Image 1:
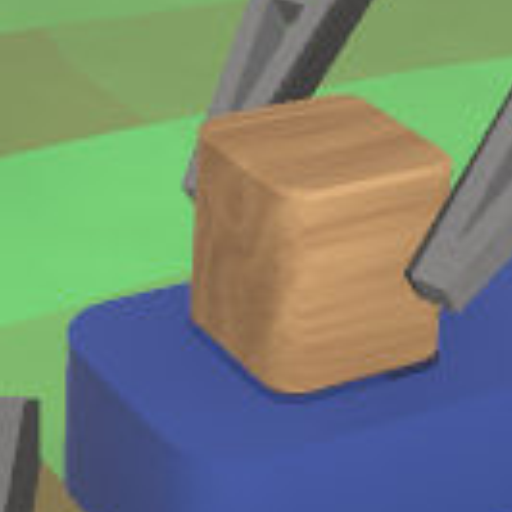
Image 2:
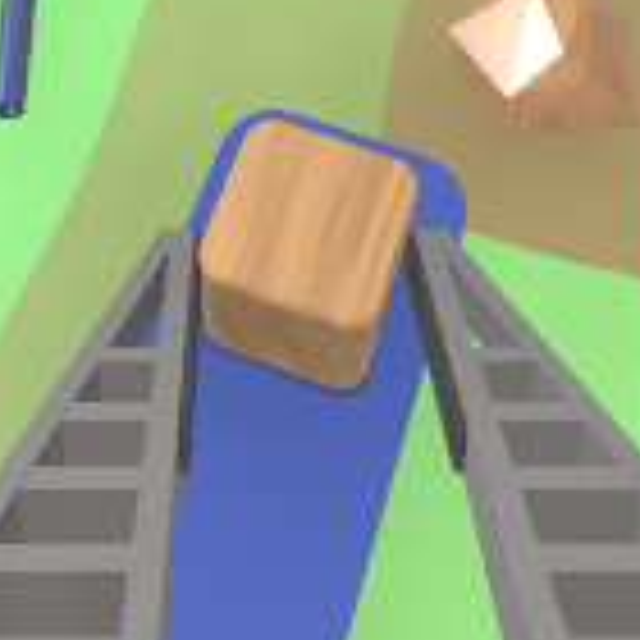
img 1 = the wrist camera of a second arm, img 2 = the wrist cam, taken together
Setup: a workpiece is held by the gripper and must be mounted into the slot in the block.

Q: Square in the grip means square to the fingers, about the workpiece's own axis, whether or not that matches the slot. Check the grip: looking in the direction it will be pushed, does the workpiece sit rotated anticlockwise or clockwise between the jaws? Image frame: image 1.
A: It sits rotated clockwise between the jaws.
